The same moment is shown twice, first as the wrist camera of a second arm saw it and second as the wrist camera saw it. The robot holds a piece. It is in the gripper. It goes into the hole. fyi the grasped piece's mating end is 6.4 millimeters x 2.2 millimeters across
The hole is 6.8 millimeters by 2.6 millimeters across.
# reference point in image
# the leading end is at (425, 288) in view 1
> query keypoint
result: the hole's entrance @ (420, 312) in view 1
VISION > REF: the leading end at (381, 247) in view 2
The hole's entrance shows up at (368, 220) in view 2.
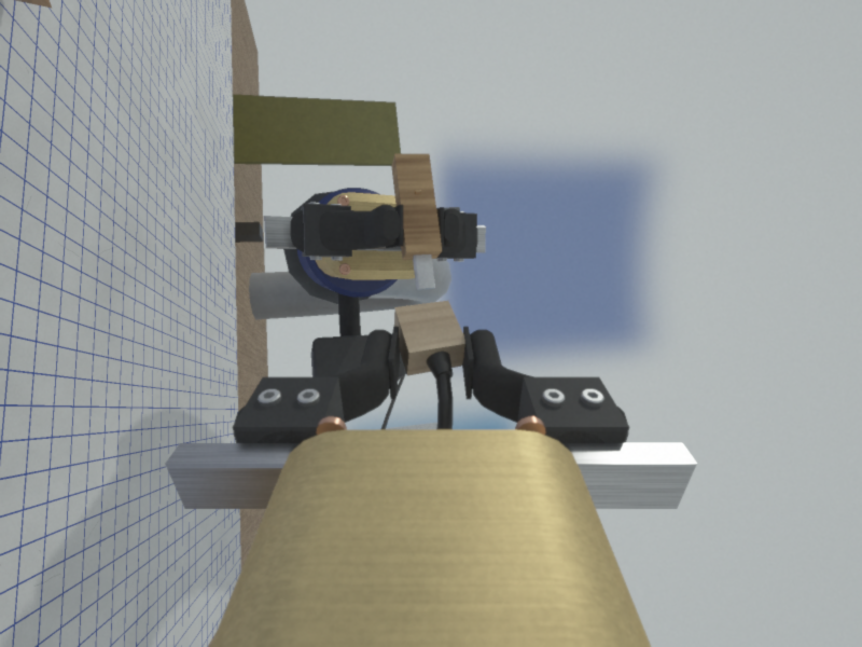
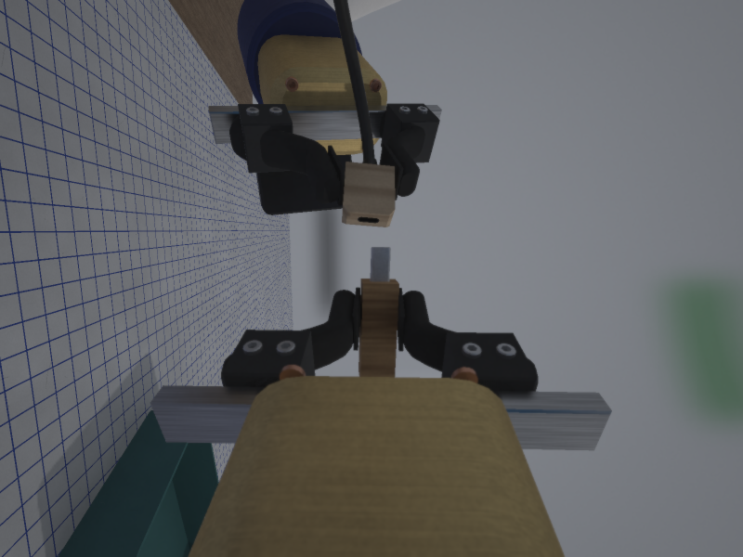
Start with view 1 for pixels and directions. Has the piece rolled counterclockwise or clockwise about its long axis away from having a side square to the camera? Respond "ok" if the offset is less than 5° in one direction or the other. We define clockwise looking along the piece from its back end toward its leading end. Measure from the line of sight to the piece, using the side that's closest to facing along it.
counterclockwise

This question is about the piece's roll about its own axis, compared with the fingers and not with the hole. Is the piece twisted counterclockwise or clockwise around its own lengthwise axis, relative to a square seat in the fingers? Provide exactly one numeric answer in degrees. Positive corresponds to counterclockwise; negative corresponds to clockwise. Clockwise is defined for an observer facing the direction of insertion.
-7

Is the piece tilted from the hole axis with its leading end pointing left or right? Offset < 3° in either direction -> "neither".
left

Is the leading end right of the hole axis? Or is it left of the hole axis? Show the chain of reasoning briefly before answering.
Leading end at (425, 288), hole at (420, 312)
Gap along the axis ≈ 9.5 mm
Pushed straight in, it lands at (434, 309)
Its miss has a component of 13.8 px right
Scale that way ≈ 3.22 px/mm
Offset = 13.8 / 3.22 = 4.3 mm
Answer: right

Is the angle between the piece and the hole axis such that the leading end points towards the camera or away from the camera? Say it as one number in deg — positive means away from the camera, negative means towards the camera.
32

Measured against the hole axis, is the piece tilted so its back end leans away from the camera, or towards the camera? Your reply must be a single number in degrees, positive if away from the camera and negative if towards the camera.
-32
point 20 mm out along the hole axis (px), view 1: (405, 270)
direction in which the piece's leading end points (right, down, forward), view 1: [0.12, 0.99, -0.12]
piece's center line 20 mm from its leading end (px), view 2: (378, 307)
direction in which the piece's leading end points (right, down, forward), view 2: [0.03, -0.98, -0.20]
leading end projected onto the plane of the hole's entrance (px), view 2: (381, 222)
